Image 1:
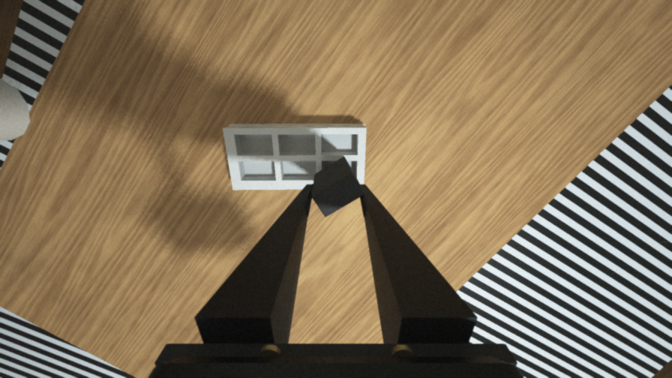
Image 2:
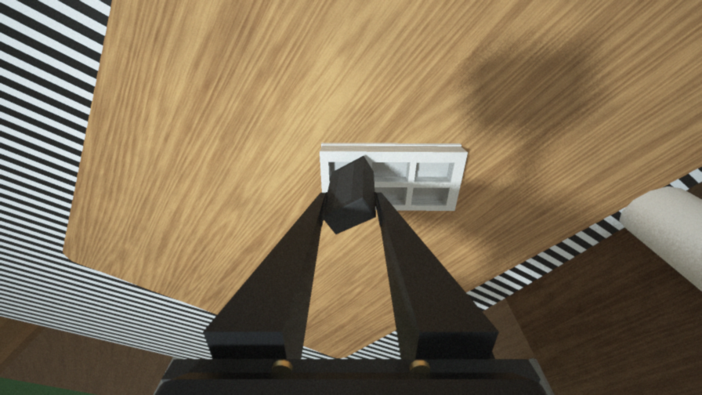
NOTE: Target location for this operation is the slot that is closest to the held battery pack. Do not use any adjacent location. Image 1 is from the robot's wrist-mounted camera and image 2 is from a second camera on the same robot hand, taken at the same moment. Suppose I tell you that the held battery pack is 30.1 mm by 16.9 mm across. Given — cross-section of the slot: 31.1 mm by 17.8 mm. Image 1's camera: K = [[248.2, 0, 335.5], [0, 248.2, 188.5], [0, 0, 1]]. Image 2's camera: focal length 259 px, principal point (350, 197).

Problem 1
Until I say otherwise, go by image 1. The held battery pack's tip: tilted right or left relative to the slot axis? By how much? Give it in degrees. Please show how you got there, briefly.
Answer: Tip at (334, 173)
50 mm back along its center line: (337, 189)
If it were straight, that would be at (335, 195)
The difference has a component of 2.5 px right
At about 1.45 px/mm, that's 2.5 / 1.45 = 1.7 mm
Its tail end leans asin(1.7 / 50) = 2° that way, so its tip points left
Answer: left, 2°

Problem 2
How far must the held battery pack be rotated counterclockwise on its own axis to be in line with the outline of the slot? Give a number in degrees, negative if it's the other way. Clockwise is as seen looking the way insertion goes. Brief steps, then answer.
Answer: Across its tip, its midline runs from (320, 181) to (348, 164)
Matched to the slot, that would run from (318, 173) to (350, 172)
So it's rolled about 31° counterclockwise
Answer: -31

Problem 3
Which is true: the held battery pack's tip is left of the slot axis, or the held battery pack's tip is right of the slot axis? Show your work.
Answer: Tip at (334, 173), slot at (339, 170)
Gap along the axis ≈ 2.2 mm
Pushed straight in, it lands at (334, 172)
Its miss has a component of 5.4 px left
Scale that way ≈ 1.13 px/mm
Offset = 5.4 / 1.13 = 4.8 mm
Answer: left

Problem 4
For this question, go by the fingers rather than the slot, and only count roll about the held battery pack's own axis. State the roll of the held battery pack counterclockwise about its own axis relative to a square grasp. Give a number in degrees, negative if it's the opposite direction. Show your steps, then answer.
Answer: Across its tip, its midline runs from (320, 181) to (348, 164)
Square in the fingers, that would run from (318, 173) to (350, 172)
So it's rolled about 31° counterclockwise
Answer: 31

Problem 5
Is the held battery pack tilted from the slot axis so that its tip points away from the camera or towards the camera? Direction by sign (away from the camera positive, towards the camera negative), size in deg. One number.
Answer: 5
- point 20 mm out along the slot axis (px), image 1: (340, 178)
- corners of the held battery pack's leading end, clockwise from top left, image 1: (316, 174), (343, 157), (352, 171), (325, 188)
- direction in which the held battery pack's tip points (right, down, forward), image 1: [-0.05, -0.29, 0.95]
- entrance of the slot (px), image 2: (347, 172)
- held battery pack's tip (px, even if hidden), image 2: (352, 171)
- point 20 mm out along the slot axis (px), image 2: (346, 182)
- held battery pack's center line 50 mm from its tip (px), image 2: (349, 206)
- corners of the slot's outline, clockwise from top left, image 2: (328, 161), (366, 162), (365, 181), (329, 181)
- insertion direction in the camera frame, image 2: [0.02, -0.48, 0.88]
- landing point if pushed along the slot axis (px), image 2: (352, 170)

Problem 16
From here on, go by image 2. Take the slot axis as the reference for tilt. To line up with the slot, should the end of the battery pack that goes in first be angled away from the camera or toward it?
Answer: away

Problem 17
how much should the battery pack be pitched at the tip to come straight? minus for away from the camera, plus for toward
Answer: -5°

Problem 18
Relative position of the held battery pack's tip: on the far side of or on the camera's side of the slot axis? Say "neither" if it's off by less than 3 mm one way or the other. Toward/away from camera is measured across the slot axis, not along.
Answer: neither
